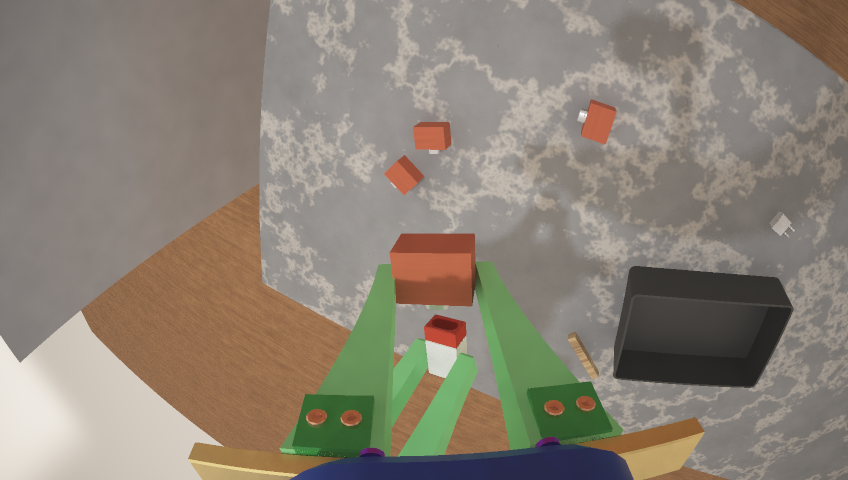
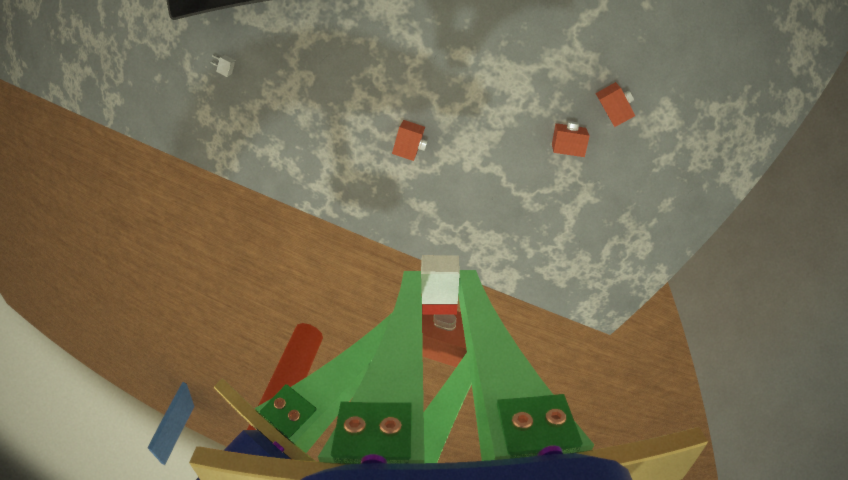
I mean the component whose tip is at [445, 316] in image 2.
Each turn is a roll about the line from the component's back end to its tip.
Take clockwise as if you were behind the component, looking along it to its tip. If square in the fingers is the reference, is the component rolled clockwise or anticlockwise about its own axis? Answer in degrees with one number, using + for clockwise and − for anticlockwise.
13
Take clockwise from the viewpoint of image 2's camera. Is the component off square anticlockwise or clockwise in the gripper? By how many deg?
Anticlockwise, 13°
